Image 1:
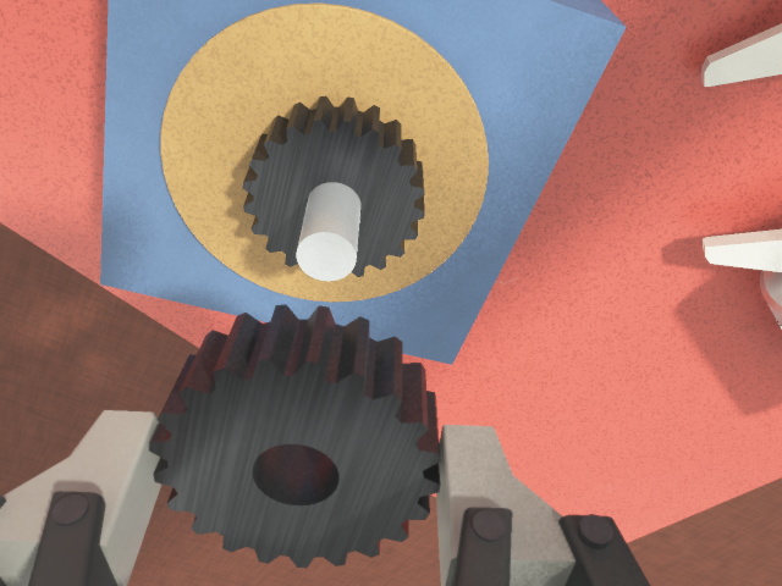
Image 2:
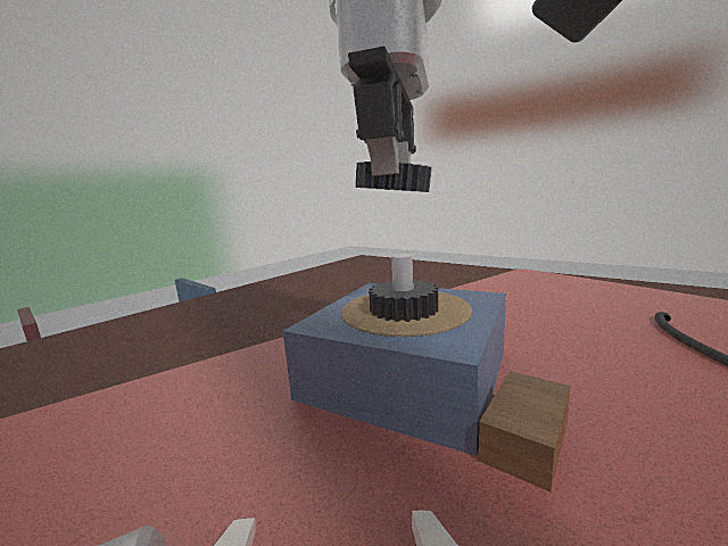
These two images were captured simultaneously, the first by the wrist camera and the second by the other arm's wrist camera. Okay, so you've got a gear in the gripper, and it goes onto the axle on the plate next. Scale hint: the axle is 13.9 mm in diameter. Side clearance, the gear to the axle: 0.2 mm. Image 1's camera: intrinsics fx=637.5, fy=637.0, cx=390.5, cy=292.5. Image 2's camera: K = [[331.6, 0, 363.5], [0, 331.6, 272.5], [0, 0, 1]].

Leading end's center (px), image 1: x=308, y=413
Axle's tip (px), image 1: x=326, y=257
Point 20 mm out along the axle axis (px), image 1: x=317, y=313
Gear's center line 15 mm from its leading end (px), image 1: x=295, y=475
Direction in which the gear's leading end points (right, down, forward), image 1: [0.02, -0.52, 0.86]
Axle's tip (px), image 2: x=401, y=255
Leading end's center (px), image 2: x=391, y=189
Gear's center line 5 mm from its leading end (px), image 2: x=392, y=181
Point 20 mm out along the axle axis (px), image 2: x=400, y=225
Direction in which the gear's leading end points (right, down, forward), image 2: [-0.06, 0.97, 0.24]
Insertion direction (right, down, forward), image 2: [0.07, 0.97, 0.23]
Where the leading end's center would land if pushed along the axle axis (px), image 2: x=394, y=255
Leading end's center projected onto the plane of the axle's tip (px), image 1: x=328, y=273
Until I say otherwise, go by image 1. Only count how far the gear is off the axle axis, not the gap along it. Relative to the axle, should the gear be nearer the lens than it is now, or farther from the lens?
Nearer
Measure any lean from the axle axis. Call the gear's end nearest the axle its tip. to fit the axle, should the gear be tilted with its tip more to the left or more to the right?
left
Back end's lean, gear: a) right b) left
b
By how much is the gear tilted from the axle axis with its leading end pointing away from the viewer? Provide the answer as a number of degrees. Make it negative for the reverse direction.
7
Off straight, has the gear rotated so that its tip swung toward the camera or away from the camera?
Away from the camera
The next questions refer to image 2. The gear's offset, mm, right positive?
-4.6 mm
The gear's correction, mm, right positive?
4.6 mm
